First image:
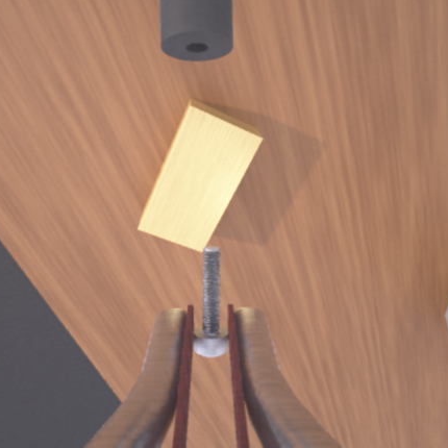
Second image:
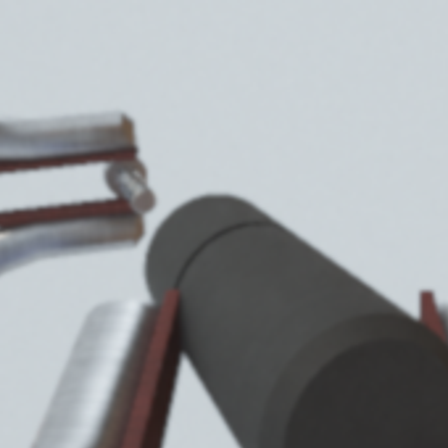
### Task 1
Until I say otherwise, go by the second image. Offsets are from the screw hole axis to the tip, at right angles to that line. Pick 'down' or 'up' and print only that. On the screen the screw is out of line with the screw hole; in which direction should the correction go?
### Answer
up

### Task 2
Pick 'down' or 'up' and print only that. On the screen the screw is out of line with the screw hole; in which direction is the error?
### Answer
down

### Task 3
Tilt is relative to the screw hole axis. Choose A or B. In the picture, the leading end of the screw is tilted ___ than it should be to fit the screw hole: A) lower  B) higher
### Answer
A

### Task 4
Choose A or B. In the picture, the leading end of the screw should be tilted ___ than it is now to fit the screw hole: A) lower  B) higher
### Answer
B

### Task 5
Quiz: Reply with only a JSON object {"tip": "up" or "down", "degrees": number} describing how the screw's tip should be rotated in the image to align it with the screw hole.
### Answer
{"tip": "up", "degrees": 2}
